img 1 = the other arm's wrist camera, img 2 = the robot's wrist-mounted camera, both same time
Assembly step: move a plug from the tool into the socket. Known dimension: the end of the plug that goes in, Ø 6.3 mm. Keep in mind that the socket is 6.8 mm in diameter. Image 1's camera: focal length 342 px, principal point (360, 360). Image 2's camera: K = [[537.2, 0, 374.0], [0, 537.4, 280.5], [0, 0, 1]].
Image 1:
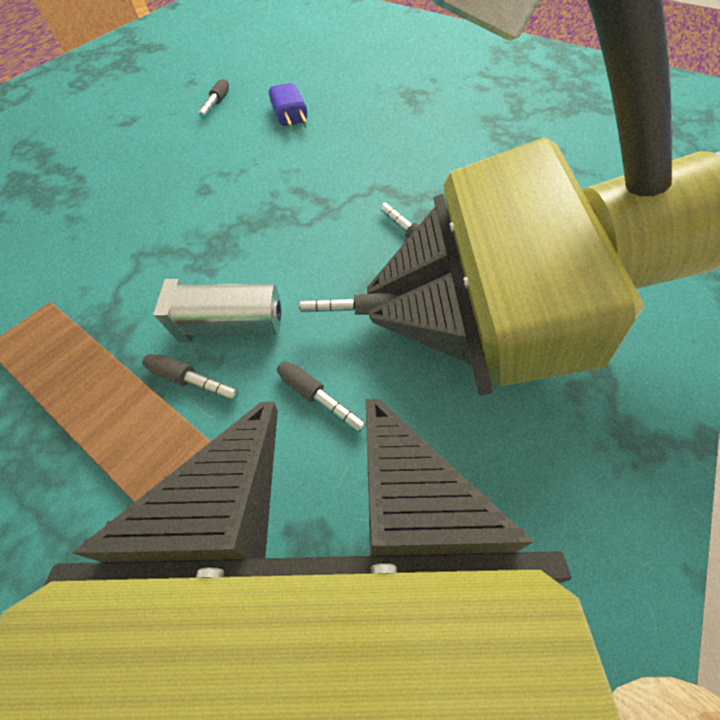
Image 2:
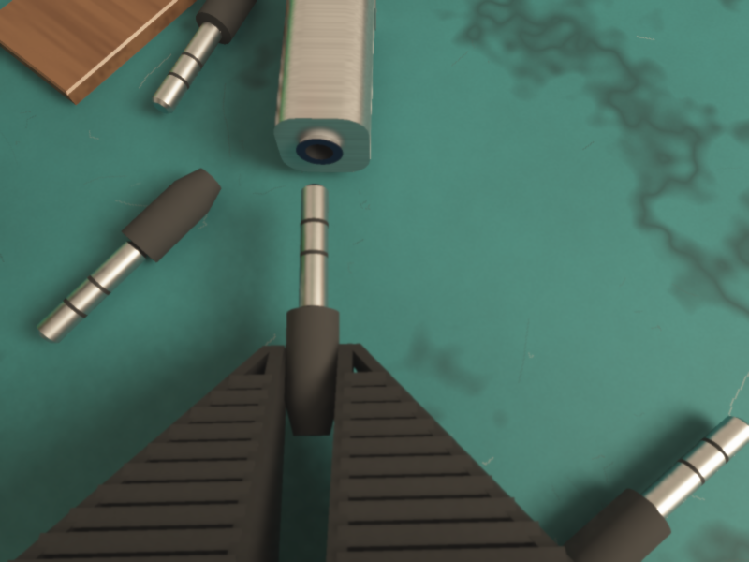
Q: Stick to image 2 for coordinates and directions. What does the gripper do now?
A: Swing the plug's tail end 3° to the left, pivoting on its tip. Move the plug 0.6 mm to the right and 3.4 mm away from the viewer. Then slide it straight in.
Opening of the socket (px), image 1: (278, 310)
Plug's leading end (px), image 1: (299, 306)
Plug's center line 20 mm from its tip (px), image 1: (336, 305)
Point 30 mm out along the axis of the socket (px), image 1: (333, 310)
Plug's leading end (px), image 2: (314, 188)
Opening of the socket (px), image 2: (319, 152)
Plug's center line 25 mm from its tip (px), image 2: (313, 291)
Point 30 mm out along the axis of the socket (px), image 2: (312, 266)
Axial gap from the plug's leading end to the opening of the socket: 11.9 mm
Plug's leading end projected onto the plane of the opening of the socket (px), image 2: (317, 144)
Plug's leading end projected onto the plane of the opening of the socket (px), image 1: (277, 306)
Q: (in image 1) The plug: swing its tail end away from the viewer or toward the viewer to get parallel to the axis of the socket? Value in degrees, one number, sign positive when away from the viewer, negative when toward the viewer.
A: -2
